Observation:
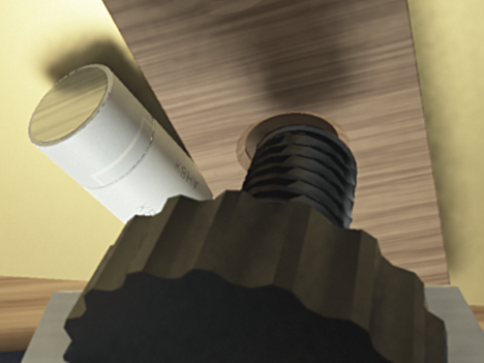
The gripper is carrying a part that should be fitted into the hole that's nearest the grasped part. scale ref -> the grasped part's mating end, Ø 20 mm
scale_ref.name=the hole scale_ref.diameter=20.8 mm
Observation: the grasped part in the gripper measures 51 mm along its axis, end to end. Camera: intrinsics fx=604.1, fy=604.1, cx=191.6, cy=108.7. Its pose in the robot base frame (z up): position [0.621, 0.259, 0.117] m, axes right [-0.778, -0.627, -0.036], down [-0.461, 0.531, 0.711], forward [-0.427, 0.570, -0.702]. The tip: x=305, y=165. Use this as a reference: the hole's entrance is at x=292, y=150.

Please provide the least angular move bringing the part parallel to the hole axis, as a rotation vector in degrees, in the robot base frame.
[1, -20, 0]

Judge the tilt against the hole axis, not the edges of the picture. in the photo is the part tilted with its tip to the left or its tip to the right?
right

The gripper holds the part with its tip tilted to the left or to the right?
The tip is tilted to the right.

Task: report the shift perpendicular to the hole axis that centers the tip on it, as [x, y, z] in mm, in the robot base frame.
[-7.8, 9.5, 0.0]

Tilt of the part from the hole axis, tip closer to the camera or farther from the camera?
Farther

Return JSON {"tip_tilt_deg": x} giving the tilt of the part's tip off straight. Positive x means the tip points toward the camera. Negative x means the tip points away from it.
{"tip_tilt_deg": -15}

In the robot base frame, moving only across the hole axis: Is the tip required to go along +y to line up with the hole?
Yes

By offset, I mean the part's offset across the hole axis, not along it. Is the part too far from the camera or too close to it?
Too close to the camera, by 12.0 mm.

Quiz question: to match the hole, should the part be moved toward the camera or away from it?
Away from it

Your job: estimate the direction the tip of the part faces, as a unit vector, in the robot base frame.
[-0.34, -0.02, -0.94]

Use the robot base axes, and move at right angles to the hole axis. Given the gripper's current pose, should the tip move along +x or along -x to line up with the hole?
-x
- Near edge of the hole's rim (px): x=288, y=118
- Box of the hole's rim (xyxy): [245, 117, 340, 179]
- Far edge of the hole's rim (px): x=295, y=179
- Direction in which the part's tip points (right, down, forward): [0.31, -0.52, 0.80]
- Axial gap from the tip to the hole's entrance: 14.3 mm
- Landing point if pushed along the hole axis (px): x=298, y=111
